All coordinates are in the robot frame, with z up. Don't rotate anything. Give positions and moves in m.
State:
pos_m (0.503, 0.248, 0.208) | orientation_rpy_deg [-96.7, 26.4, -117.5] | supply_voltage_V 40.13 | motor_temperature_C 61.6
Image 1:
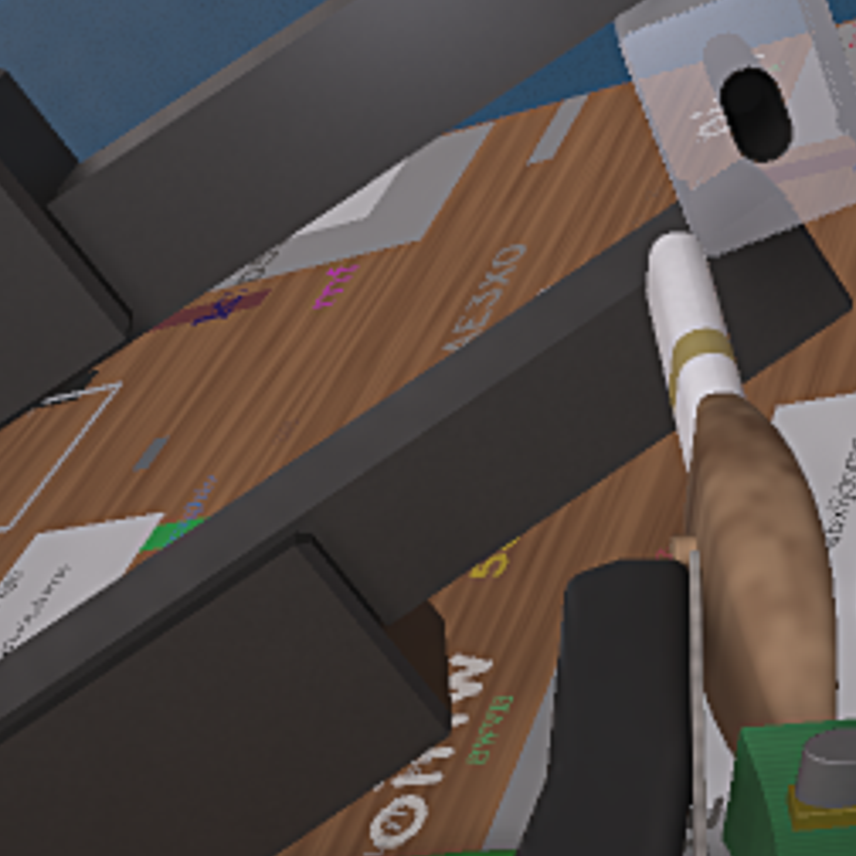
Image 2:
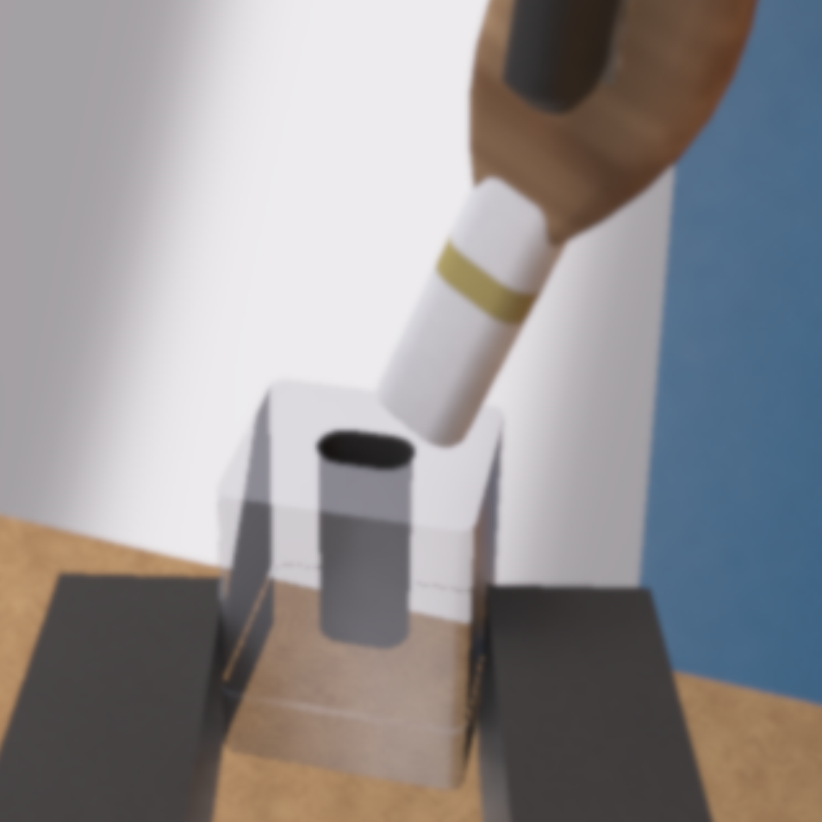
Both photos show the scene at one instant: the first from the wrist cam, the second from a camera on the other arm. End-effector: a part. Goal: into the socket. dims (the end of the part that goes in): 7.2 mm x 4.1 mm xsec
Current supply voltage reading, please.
40.13 V
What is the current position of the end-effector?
(0.503, 0.248, 0.208)
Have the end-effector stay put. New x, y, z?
(0.503, 0.248, 0.208)
